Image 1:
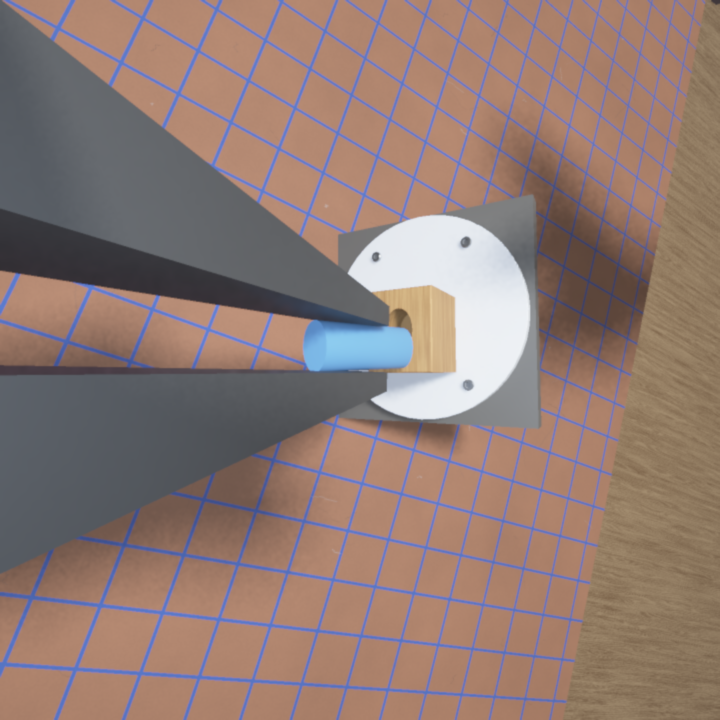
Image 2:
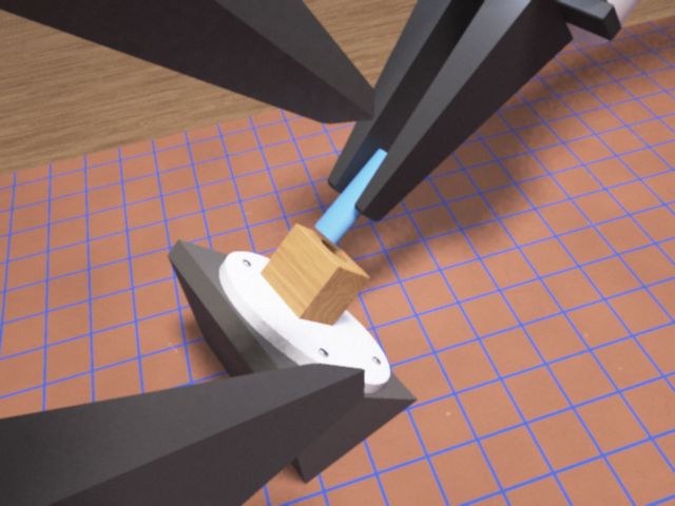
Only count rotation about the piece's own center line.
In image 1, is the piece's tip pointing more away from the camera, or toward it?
Away
